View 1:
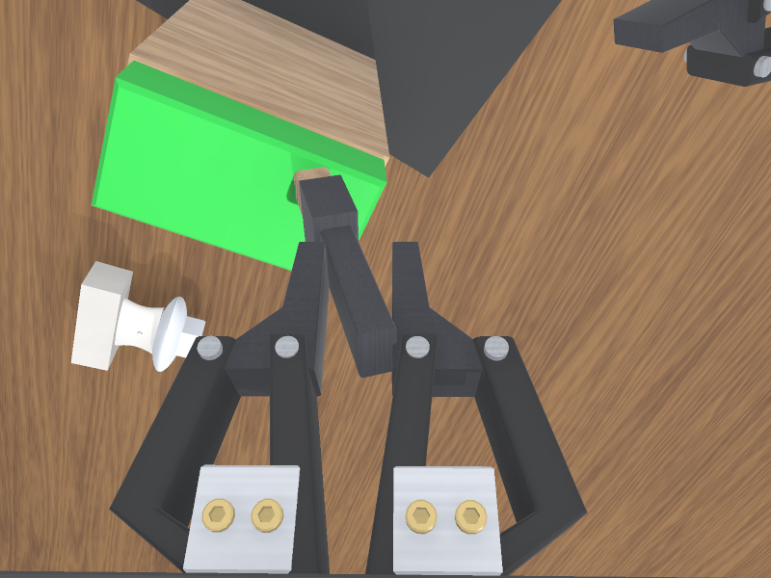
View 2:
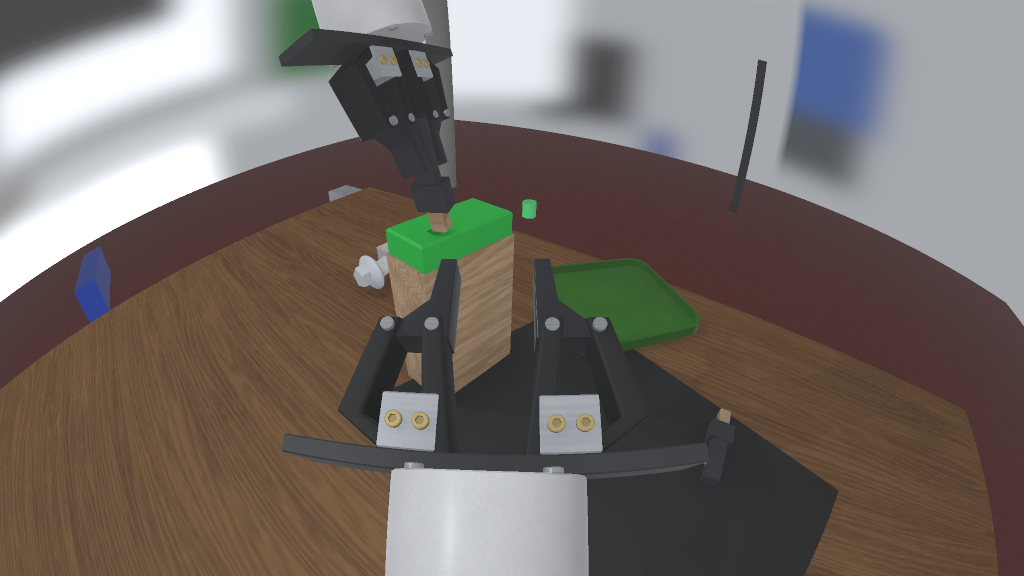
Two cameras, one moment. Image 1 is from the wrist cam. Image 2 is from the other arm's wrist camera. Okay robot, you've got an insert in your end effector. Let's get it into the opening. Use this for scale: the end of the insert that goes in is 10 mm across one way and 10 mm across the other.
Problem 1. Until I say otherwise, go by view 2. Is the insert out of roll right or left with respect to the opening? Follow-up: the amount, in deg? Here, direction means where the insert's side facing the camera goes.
24.8° right

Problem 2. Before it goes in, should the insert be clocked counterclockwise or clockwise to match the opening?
clockwise

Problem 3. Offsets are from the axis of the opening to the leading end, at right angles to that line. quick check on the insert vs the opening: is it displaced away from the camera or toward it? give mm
toward the camera, 3.4 mm

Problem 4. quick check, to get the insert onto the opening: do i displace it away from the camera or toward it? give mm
away from the camera, 3.4 mm

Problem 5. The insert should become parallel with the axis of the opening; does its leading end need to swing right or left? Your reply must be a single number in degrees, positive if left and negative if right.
10.7

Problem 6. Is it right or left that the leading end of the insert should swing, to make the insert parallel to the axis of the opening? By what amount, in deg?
10.7° left

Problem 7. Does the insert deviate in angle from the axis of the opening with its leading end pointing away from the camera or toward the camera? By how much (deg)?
9.3° away

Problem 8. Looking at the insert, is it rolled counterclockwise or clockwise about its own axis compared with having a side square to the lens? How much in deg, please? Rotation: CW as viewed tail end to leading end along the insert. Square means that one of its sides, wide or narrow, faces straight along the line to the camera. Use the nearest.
Can't tell exactly from this view: somewhere between 44.0° clockwise and 16.0° clockwise. I'd look again from closer, or from another side.

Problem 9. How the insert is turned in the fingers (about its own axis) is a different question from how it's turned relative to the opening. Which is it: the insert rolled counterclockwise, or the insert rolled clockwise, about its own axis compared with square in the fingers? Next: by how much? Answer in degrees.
1.1° clockwise
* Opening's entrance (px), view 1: (307, 191)
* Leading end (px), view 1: (312, 183)
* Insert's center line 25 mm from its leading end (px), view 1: (331, 233)
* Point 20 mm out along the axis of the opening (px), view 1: (303, 225)
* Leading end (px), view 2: (442, 227)
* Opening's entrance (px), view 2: (438, 230)
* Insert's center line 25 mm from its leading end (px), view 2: (432, 191)
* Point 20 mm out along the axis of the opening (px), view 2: (436, 200)
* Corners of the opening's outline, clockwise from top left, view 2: (425, 231), (439, 225), (450, 230), (436, 236)
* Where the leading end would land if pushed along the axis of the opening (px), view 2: (442, 232)
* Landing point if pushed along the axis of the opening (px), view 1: (312, 178)

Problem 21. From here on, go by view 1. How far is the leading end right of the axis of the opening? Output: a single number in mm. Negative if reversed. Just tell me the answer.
1.0

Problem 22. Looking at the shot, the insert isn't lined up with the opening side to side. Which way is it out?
Right
